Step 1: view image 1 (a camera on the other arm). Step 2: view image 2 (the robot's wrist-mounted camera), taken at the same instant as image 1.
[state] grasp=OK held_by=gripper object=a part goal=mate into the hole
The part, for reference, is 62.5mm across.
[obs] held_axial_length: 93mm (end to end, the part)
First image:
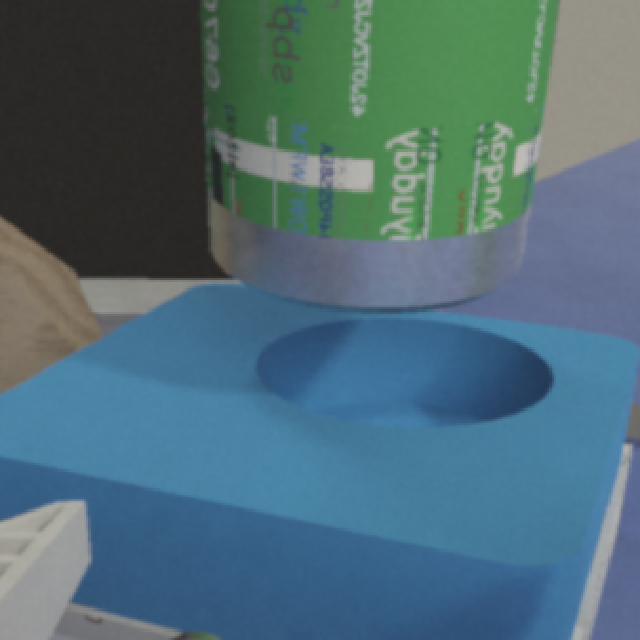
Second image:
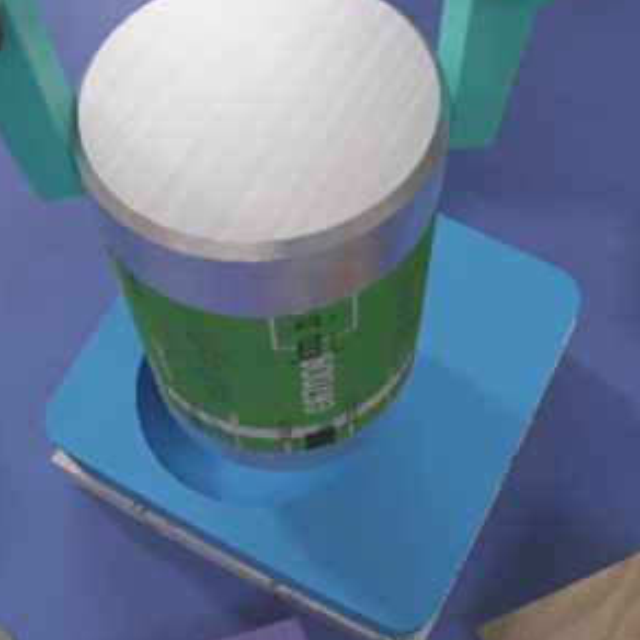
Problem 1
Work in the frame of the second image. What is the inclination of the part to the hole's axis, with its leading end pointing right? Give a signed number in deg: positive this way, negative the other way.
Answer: -1
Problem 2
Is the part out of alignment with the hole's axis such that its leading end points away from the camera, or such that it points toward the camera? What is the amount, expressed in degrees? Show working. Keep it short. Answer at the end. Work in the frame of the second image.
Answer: Leading end at (284, 351)
50 mm back along its center line: (272, 236)
If it were straight, that would be at (271, 256)
The difference has a component of 19.6 px away from the camera
At about 4.54 px/mm, that's 19.6 / 4.54 = 4.3 mm
Its top leans asin(4.3 / 50) = 5° that way, so its leading end points toward the camera
Final answer: Toward, 5°
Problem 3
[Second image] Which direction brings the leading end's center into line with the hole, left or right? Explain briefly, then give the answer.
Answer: Leading end at (284, 351), hole at (254, 387)
Gap along the axis ≈ 24.2 mm
Pushed straight in, it lands at (289, 385)
Its miss has a component of 35.2 px right
Scale that way ≈ 3.78 px/mm
Offset = 35.2 / 3.78 = 9.3 mm
Final answer: Left
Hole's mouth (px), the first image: (403, 365)
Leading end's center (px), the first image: (365, 255)
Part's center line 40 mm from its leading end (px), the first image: (376, 40)
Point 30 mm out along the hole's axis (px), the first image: (412, 225)
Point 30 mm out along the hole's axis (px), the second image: (243, 345)
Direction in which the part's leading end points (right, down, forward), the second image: [0.00, 0.54, 0.84]
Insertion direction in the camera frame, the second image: [0.00, 0.46, 0.89]
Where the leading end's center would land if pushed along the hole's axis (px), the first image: (361, 367)
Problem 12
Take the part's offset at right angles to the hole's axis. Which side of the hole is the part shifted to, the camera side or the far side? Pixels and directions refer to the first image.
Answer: The camera side, 2.4 mm.
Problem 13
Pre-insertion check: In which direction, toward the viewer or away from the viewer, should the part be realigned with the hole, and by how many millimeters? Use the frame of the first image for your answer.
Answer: Away from the viewer, 2.4 mm
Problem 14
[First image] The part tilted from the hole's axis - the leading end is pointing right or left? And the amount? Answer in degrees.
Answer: Left, 1°
